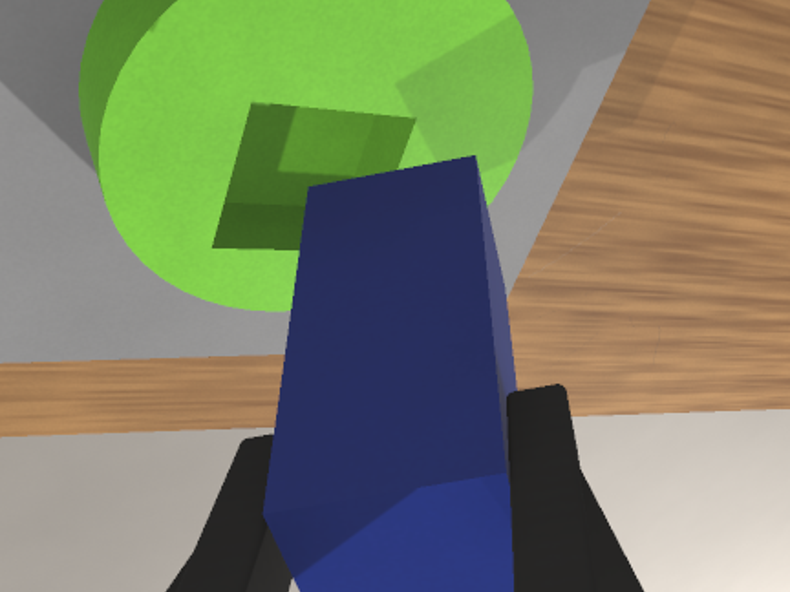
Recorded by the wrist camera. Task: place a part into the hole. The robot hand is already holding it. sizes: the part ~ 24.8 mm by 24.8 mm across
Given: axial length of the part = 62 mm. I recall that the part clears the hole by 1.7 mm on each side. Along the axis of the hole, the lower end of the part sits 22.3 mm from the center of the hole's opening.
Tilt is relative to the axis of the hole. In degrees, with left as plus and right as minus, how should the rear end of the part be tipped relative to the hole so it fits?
-17°
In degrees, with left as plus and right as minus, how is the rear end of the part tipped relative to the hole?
+17°
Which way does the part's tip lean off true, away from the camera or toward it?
Away
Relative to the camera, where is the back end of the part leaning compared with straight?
Toward the camera
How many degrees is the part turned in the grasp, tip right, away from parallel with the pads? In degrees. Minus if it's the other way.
0
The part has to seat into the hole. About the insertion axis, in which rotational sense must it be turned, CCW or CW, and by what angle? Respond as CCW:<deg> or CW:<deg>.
CW:31
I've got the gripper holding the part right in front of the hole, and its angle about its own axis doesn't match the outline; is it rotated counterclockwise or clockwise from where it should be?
It's rotated 31° counterclockwise from where it should be.
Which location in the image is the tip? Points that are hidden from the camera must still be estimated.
(410, 239)
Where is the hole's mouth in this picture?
(314, 183)
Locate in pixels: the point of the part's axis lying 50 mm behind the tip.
(411, 488)
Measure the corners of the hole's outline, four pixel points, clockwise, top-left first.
(251, 101), (416, 118), (366, 252), (211, 248)
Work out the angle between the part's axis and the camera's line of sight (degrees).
35°
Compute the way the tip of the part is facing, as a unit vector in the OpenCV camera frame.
[-0.06, -0.61, 0.79]
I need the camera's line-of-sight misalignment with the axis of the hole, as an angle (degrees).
41°
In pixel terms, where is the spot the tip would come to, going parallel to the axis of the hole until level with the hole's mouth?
(361, 155)
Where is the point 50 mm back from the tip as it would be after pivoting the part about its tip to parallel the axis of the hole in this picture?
(559, 494)
